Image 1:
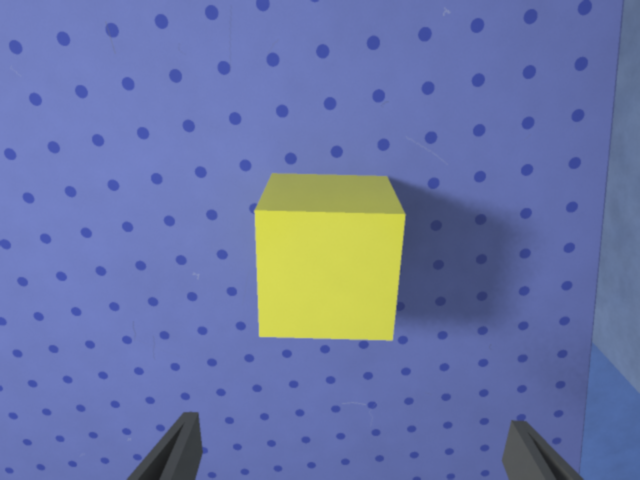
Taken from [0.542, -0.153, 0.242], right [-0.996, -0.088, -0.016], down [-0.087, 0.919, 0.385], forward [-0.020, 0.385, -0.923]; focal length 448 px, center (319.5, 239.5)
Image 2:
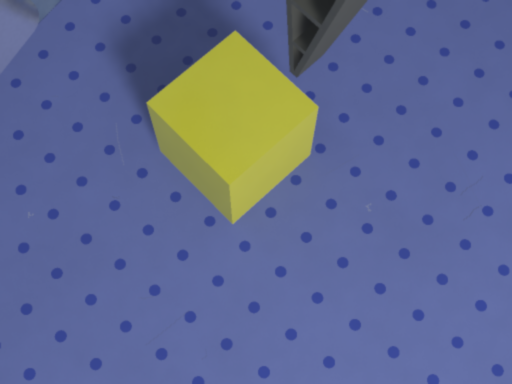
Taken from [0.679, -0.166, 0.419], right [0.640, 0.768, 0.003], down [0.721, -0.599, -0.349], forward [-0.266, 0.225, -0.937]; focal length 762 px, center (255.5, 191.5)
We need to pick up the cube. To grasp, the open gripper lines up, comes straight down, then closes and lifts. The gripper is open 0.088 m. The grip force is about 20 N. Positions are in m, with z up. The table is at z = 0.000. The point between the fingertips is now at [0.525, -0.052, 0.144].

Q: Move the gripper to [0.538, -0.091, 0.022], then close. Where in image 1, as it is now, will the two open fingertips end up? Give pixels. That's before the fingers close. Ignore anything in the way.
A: [236, 183] and [410, 187]

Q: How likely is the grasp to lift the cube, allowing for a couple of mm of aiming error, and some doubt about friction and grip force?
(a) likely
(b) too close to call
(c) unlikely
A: a

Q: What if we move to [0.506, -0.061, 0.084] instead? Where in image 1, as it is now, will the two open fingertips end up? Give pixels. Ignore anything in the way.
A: [287, 303] and [504, 309]

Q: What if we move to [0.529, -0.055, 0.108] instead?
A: [214, 345] and [459, 351]
